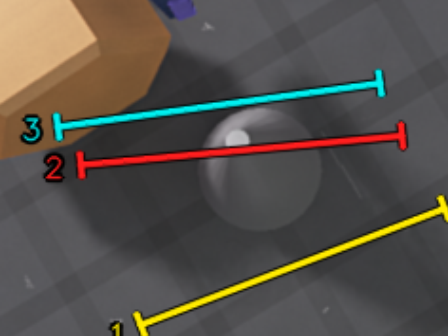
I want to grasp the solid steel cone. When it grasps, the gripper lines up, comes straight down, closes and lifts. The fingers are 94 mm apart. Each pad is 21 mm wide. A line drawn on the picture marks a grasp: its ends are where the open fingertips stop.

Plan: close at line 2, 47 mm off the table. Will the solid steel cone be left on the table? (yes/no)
no
